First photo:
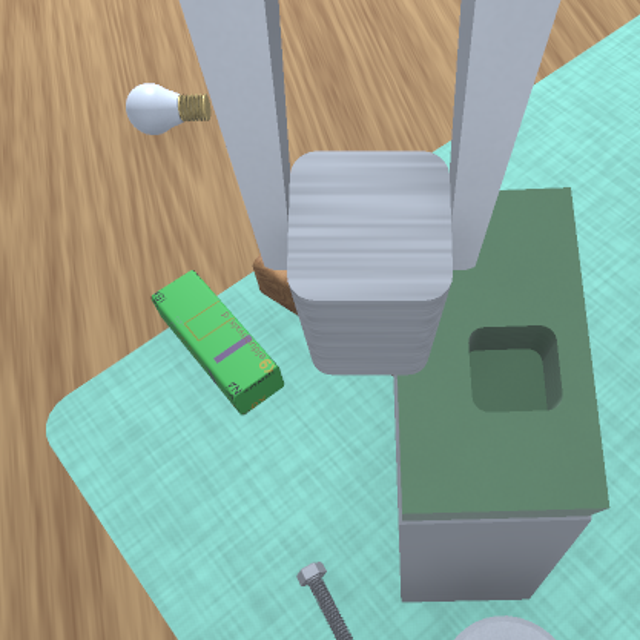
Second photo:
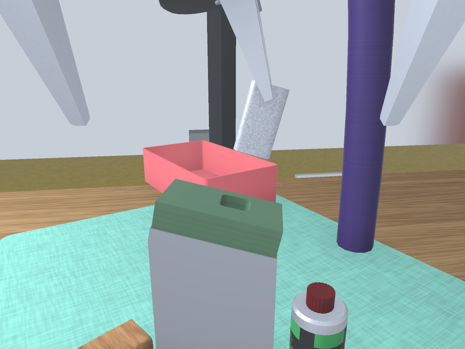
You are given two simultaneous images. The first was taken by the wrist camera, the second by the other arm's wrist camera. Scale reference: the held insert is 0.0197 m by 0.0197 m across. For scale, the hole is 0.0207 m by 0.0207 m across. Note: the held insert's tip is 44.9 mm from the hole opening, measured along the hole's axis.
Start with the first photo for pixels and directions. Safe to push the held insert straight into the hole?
Not yet. Tilt the held insert's rear end 3 deg left and 2 deg away from the camera, pivoting on its tip. Shift the held insert 29.8 mm right and 12.1 mm away from the camera. Then guide it straight in.
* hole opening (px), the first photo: (514, 368)
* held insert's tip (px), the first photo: (369, 318)
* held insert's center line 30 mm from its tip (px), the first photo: (369, 246)
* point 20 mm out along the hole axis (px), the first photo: (530, 339)
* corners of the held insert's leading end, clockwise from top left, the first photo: (313, 265), (426, 265), (428, 374), (311, 374)
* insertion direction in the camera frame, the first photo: [0.04, 0.29, 0.95]
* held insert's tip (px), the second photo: (252, 151)
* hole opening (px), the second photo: (235, 202)
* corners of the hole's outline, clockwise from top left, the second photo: (222, 193), (251, 200), (249, 212), (217, 204)
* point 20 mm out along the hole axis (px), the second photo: (241, 174)
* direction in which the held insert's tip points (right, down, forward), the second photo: [-0.25, 0.93, 0.27]
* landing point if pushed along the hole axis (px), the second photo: (235, 223)
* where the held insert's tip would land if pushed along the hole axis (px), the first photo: (377, 388)
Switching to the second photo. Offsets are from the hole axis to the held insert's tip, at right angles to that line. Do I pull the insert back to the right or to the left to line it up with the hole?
left
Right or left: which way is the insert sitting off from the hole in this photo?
right
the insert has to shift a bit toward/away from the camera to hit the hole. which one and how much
away, 32.0 mm
